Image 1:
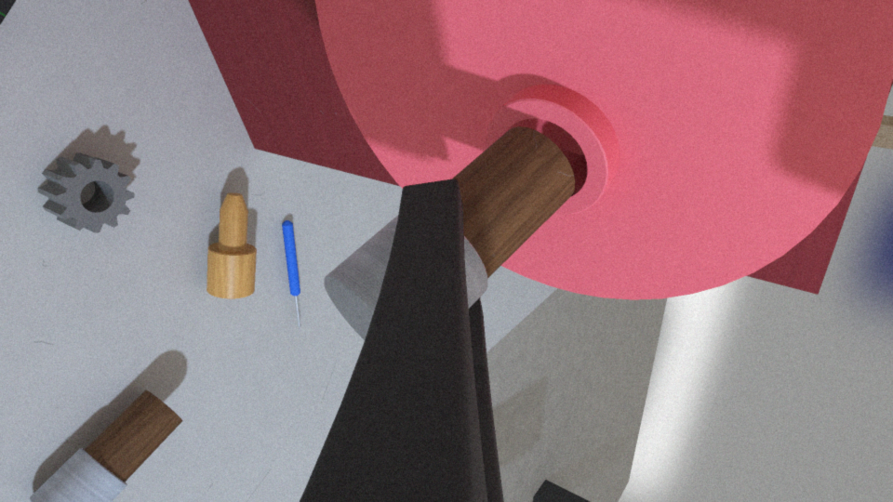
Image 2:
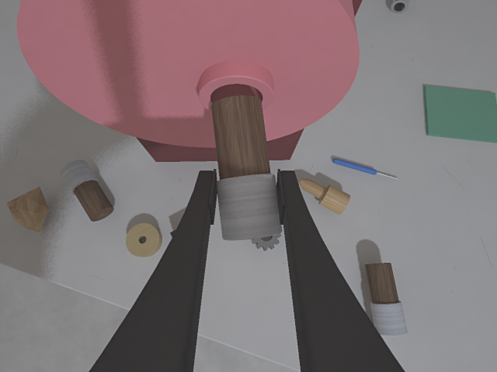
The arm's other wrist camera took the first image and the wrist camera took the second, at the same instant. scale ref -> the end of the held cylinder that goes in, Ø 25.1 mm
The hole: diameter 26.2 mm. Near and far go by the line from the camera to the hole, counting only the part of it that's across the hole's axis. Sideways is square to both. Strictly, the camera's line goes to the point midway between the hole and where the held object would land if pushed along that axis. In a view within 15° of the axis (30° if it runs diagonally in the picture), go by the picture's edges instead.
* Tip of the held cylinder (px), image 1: [537, 165]
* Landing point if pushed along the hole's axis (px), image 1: [542, 160]
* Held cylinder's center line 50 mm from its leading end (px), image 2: [248, 204]
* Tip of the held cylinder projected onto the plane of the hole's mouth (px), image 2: [236, 99]
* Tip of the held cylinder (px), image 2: [236, 104]

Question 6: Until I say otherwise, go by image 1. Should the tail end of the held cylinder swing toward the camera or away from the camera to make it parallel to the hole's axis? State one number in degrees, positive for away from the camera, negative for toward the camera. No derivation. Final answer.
-12
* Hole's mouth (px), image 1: [543, 160]
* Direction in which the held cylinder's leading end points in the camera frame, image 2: [-0.12, -0.99, 0.08]
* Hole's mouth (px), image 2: [236, 99]
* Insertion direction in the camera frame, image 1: [0.54, -0.62, 0.57]
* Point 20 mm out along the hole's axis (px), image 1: [508, 201]
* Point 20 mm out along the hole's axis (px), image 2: [237, 135]

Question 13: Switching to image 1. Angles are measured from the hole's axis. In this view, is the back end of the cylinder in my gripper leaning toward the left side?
Yes

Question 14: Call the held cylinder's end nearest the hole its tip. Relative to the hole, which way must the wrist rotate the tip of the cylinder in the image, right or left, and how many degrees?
Left, 6 degrees
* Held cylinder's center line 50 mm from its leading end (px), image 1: [409, 283]

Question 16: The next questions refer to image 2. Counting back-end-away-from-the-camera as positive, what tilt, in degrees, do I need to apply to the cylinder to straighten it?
-12 degrees
